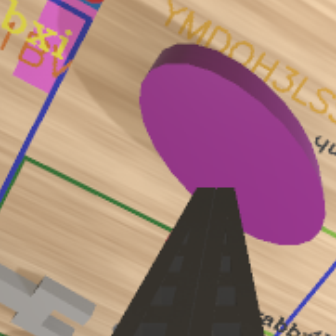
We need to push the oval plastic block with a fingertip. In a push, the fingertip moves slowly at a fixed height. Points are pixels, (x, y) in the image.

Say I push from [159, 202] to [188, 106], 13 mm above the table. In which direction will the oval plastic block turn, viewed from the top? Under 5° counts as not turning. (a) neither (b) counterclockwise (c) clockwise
c
